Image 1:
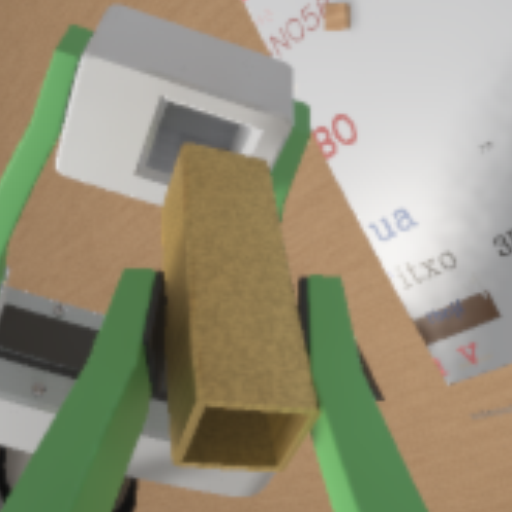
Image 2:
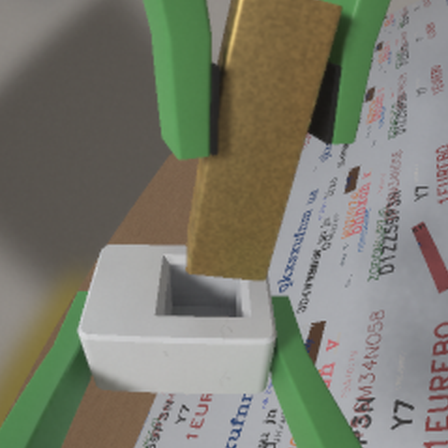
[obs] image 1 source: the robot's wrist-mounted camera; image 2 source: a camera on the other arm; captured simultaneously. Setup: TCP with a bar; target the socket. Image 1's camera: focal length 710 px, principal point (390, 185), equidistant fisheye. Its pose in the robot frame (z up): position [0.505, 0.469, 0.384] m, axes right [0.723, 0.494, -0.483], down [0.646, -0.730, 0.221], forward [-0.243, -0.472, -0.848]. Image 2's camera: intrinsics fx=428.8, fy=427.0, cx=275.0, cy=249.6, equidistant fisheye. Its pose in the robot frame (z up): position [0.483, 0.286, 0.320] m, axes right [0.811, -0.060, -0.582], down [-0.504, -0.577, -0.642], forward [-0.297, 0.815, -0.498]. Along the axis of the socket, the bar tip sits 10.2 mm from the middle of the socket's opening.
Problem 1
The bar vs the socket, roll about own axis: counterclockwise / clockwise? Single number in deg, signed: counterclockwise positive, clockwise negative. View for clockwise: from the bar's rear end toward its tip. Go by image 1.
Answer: 1.6

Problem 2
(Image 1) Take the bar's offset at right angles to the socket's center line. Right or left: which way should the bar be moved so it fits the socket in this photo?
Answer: left

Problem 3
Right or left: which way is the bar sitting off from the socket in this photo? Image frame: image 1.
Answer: right

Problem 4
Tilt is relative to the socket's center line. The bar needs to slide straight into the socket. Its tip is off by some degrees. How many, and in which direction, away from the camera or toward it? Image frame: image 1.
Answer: 3.5 degrees, away from the camera.

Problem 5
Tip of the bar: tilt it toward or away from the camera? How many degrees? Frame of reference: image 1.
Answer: Toward, 3.5°

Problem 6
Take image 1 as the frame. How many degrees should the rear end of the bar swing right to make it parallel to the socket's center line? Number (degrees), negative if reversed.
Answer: -7.9

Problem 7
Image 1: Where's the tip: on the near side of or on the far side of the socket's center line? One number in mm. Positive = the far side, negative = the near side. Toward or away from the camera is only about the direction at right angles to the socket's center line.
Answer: 0

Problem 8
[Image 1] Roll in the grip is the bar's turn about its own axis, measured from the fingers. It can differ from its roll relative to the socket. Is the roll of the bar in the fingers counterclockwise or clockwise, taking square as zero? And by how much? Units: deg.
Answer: 17.7 deg clockwise
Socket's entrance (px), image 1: (196, 153)
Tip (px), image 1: (214, 186)
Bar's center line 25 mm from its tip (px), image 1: (221, 263)
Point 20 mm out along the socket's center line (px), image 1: (185, 210)
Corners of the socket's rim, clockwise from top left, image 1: (166, 105), (252, 133), (223, 196), (143, 171)
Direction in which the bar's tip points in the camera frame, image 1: [-0.25, -0.61, 0.75]
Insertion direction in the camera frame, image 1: [-0.10, -0.64, 0.76]
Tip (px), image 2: (224, 254)
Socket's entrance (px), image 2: (203, 283)
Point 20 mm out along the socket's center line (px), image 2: (204, 224)
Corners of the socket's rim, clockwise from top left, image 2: (169, 258), (239, 260), (243, 311), (163, 310)
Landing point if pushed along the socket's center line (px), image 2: (223, 282)
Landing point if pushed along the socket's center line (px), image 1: (218, 158)

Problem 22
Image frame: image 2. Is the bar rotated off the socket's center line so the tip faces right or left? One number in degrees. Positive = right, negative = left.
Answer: -7.1

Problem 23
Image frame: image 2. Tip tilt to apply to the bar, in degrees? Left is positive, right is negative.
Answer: -7.1°
